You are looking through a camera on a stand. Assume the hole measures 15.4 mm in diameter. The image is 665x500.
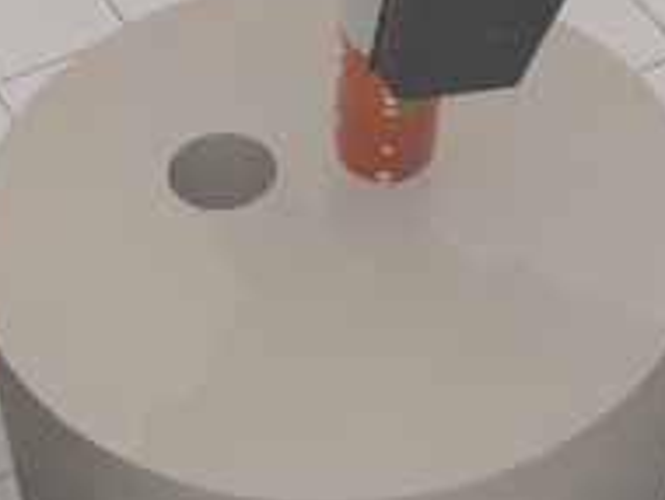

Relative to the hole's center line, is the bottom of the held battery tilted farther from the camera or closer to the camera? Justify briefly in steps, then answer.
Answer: If it were straight, the held battery would be seen about 46° from end-on
It's seen about 35° from end-on
Its rear end leans 46 - 35 = 11° closer to the camera, so its bottom points farther from the camera
=> farther
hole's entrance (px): (222, 171)
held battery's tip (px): (384, 141)
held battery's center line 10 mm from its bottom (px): (387, 99)
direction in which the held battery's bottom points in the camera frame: [-0.03, 0.46, 0.89]
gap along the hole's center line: 4.9 mm
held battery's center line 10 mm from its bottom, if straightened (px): (383, 88)
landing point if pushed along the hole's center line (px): (385, 166)
